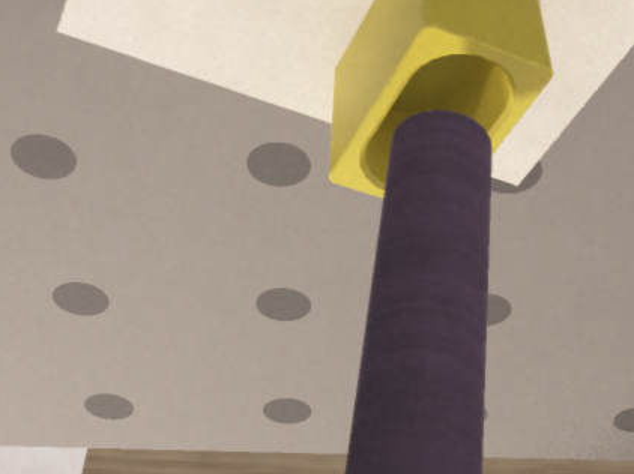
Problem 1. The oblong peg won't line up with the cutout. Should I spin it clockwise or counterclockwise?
Spin it 25.2° clockwise.

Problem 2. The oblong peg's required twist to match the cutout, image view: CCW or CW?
CW

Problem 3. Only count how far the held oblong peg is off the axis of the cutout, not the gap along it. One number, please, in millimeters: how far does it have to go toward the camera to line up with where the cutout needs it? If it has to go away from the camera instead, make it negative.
-2.5 mm

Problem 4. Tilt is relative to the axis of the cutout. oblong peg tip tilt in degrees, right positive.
5.8

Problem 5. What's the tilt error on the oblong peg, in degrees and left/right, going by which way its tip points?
5.8° right
